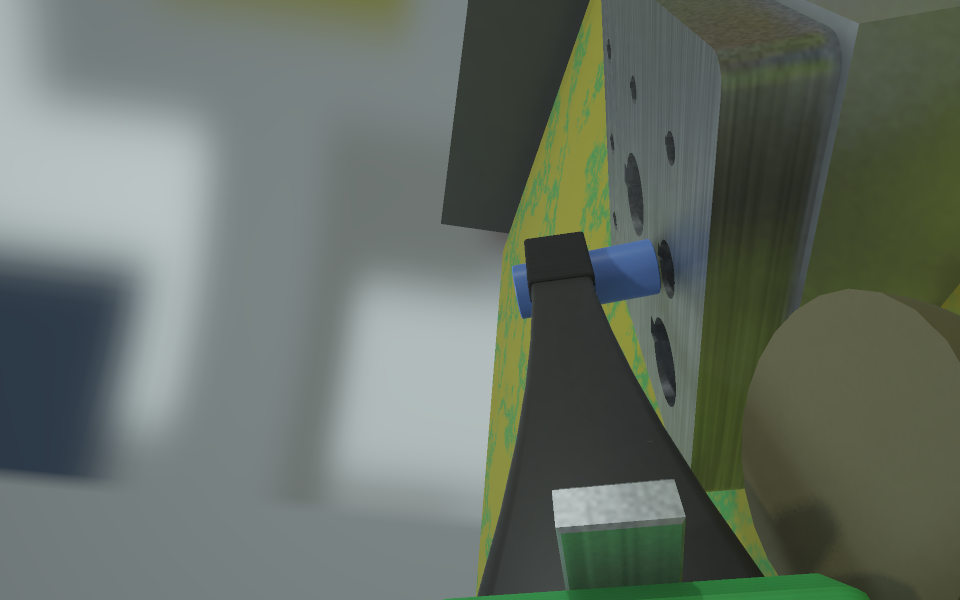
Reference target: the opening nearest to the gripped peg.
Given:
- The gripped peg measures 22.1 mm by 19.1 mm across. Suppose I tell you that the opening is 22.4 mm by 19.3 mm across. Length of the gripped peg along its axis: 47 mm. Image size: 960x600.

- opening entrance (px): (667, 269)
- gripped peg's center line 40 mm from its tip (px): (537, 288)
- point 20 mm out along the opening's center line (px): (604, 277)
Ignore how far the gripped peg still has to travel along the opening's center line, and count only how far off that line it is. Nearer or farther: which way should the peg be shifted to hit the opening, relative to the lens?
Nearer
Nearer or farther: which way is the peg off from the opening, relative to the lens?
Farther
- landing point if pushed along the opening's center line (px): (659, 265)
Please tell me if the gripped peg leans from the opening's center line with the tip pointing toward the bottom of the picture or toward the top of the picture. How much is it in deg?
up, 3 degrees
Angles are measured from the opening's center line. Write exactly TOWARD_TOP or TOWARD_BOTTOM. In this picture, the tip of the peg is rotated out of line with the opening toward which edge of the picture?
TOWARD_TOP
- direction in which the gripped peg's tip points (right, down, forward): [0.97, -0.19, -0.13]
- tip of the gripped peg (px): (653, 266)
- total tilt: 4 degrees
